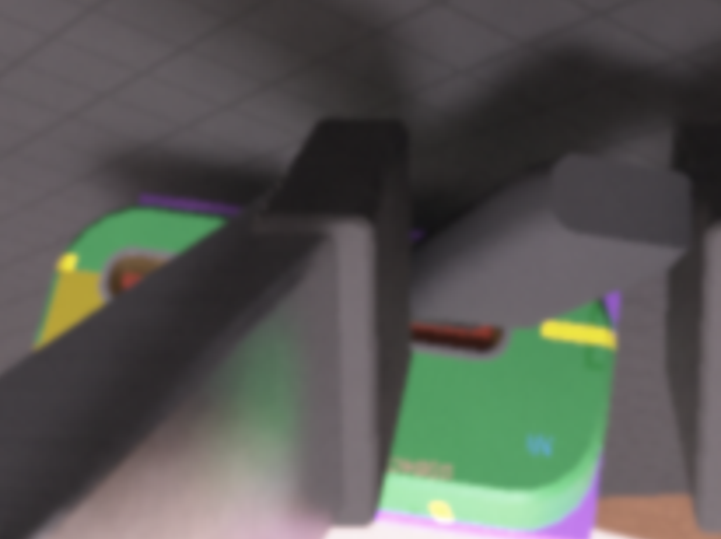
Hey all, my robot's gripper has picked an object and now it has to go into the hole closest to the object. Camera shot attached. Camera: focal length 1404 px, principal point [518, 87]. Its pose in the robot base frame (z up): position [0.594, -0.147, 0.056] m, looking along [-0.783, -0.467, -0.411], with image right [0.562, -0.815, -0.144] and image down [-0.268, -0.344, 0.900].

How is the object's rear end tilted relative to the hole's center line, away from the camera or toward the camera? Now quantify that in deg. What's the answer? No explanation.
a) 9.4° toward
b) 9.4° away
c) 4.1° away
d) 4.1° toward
a
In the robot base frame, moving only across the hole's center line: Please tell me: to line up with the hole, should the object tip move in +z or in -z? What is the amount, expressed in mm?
+z, 1.3 mm
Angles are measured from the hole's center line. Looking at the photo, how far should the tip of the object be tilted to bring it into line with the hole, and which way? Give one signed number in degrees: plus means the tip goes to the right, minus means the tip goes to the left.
23.1°
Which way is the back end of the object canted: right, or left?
It's canted right.
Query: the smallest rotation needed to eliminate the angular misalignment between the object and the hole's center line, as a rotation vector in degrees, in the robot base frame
[0, 0, 25]
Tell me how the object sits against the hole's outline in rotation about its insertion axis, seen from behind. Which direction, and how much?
Counterclockwise, 7.3 degrees
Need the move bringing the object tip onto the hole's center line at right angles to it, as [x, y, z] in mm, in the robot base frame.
[0.8, -1.2, 1.3]
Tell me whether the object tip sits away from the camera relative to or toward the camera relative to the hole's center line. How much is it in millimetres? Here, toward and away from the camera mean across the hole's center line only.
away, 1.7 mm
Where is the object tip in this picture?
[438, 304]
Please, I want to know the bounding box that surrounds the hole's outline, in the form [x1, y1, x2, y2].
[396, 294, 505, 353]
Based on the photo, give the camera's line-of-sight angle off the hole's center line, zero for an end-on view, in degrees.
15.5°
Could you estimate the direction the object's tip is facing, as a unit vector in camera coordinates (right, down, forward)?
[-0.41, 0.33, 0.85]
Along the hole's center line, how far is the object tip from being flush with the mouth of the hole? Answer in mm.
2.4 mm
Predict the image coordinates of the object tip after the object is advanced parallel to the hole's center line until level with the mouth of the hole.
[439, 310]
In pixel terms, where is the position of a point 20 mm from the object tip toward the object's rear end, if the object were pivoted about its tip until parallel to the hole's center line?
[425, 246]
